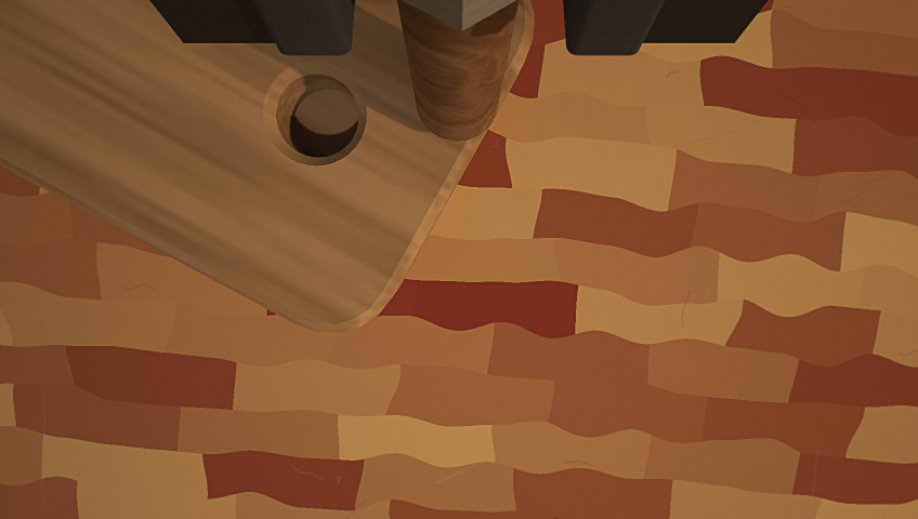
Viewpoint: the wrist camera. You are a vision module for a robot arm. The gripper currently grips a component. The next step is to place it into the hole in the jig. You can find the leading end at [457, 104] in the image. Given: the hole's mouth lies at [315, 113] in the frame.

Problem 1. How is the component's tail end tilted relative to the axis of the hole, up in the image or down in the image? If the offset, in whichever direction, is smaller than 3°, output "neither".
up
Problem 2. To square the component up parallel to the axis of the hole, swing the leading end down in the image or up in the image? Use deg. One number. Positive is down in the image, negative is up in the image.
-11
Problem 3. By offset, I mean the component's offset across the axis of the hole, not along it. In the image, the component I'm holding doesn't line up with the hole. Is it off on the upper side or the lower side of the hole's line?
upper
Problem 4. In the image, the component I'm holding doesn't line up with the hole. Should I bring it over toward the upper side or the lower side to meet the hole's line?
lower
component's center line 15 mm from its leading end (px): [457, 54]
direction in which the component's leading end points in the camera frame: [-0.01, 0.12, 0.99]
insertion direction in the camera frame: [-0.03, -0.07, 1.00]
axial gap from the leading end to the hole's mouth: 1.2 mm
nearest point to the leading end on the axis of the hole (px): [313, 112]
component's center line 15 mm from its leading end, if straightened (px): [460, 76]
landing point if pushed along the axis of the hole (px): [457, 106]
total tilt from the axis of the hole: 11°
